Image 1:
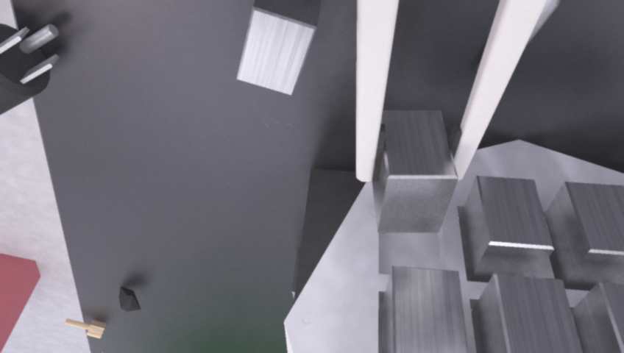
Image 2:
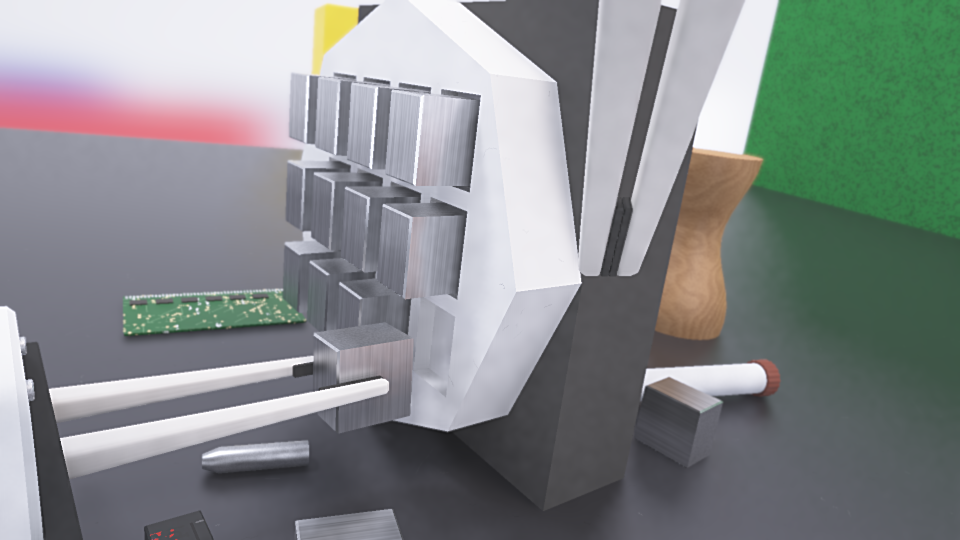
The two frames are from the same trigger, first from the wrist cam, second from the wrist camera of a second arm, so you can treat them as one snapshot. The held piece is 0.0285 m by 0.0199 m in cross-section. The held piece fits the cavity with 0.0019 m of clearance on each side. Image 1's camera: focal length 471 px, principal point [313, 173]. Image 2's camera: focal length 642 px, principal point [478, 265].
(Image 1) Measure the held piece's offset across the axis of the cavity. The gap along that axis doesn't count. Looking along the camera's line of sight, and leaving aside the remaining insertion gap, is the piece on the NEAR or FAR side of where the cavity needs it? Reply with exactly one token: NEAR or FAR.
FAR
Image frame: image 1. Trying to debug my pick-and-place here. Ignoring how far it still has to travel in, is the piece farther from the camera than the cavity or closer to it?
Farther
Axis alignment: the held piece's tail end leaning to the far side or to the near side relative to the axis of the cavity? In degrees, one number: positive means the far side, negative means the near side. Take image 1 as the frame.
0
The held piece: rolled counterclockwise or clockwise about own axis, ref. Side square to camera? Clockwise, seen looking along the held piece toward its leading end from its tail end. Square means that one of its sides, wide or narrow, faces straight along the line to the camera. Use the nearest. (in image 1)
Counterclockwise
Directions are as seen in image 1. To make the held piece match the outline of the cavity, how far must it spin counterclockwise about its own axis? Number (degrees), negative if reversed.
-5
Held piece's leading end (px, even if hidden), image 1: [402, 199]
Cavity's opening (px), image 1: [410, 237]
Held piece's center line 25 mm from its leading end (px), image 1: [414, 148]
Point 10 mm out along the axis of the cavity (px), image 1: [415, 221]
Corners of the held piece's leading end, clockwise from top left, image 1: [372, 169], [423, 169], [436, 232], [379, 232]
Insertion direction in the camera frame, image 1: [0.00, 0.65, 0.76]
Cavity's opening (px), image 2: [433, 345]
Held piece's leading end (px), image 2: [399, 367]
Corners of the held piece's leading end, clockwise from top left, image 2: [387, 324], [414, 339], [410, 412], [385, 393]
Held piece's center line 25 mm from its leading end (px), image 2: [334, 380]
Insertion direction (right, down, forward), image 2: [0.80, -0.07, 0.60]
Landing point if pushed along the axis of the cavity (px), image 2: [440, 359]
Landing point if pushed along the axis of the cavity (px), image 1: [395, 228]
